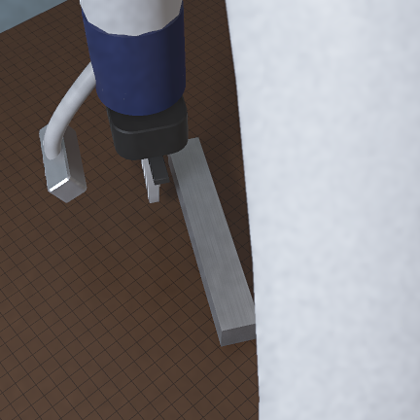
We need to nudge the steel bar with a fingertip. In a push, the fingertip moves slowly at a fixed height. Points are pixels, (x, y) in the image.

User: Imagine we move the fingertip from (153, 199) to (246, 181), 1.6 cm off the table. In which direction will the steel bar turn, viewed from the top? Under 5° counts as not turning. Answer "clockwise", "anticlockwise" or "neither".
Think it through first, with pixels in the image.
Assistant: In the image, it goes mostly right.
The center of mass is at (208, 233).
The push's line passes above the center of mass.
Pushing right, above the center of mass, turns it clockwise.
Answer: clockwise
